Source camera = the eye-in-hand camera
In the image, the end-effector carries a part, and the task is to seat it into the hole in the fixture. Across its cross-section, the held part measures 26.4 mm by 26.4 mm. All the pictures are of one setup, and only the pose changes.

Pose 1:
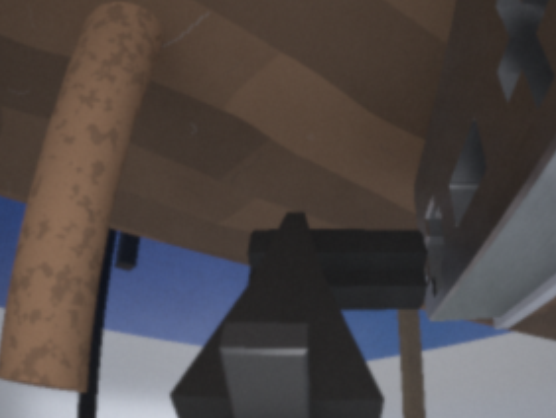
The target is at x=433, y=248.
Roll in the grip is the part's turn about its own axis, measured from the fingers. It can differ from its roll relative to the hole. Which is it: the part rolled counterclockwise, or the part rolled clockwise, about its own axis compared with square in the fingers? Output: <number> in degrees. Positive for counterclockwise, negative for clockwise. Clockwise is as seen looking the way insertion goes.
-10
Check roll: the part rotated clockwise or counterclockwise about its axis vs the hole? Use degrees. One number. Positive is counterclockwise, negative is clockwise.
26

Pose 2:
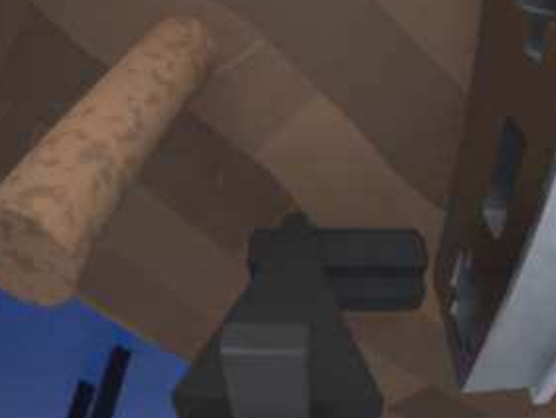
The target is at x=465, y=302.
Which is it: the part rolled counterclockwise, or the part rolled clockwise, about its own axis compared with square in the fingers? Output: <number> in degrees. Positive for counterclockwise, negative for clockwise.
-28
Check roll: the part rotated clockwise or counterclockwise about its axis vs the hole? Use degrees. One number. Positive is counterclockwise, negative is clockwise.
-19

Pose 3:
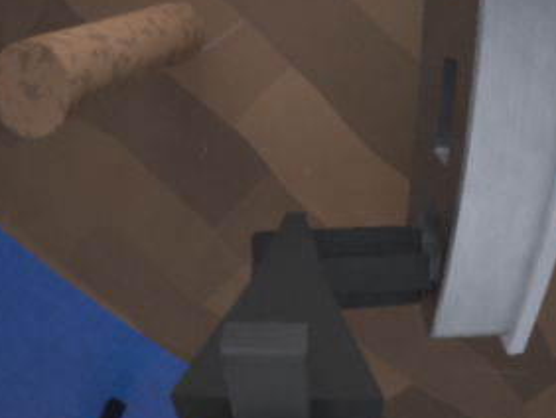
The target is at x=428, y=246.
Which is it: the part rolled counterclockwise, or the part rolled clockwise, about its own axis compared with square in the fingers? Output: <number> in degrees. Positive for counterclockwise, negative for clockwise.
24
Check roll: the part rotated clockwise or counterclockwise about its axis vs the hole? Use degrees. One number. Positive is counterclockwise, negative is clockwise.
24

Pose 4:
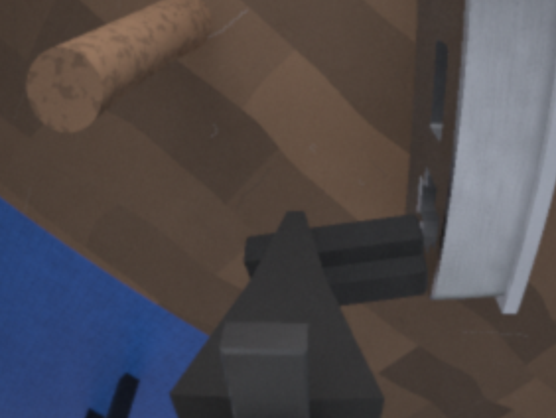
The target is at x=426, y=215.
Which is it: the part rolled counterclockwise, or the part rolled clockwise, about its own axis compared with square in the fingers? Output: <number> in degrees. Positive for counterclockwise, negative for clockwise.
-14
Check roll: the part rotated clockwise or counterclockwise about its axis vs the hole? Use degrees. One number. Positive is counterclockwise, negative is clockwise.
-10

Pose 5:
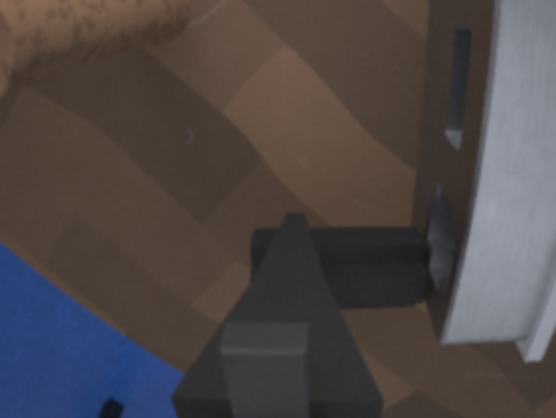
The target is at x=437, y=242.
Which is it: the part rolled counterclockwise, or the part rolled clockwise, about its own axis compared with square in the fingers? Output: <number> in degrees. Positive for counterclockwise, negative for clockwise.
0
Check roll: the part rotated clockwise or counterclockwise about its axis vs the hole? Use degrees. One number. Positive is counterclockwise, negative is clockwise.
0

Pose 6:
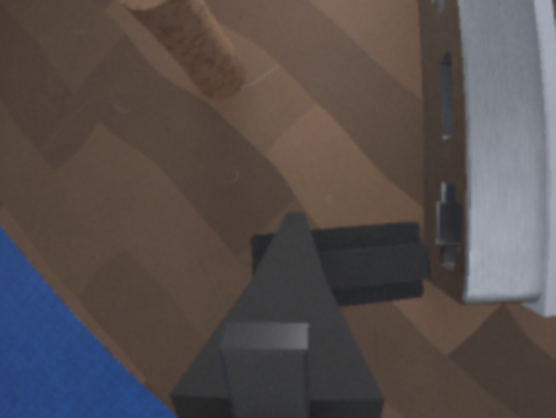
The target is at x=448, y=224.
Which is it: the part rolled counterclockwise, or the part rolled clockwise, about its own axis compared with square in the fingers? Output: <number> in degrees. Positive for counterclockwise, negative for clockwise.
29
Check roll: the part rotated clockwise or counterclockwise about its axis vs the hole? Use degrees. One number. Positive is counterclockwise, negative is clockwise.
2

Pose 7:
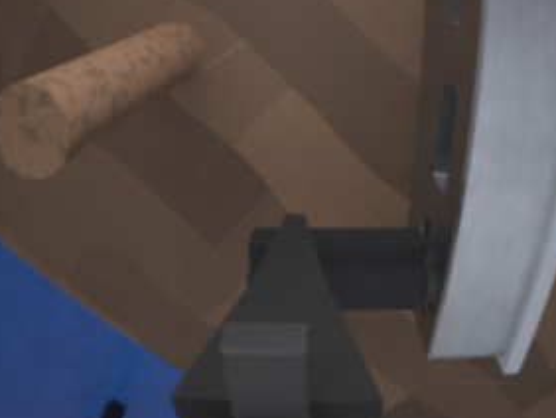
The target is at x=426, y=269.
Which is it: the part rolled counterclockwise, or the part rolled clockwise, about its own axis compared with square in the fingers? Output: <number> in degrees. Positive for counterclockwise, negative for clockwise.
0
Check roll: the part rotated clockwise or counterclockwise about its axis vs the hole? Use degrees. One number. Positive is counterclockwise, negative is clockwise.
0

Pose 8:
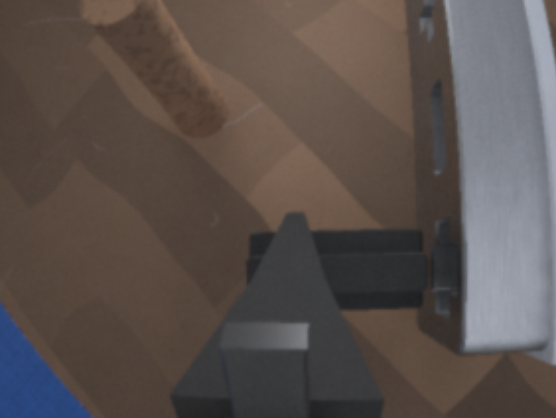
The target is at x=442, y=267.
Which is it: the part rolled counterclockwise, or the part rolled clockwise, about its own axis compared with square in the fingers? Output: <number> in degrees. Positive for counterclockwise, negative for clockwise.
27
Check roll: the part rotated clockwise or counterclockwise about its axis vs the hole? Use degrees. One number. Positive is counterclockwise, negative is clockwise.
-7
